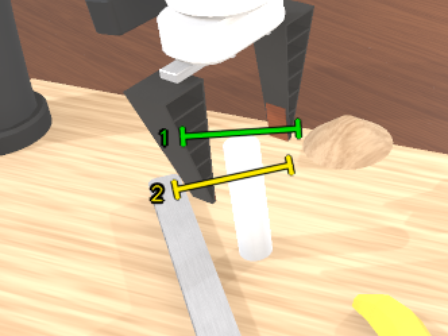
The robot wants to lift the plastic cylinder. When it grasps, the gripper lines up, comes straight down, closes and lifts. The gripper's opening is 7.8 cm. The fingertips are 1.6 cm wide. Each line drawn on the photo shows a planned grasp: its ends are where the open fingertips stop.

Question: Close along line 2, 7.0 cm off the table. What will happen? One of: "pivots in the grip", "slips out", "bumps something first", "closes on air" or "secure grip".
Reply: secure grip
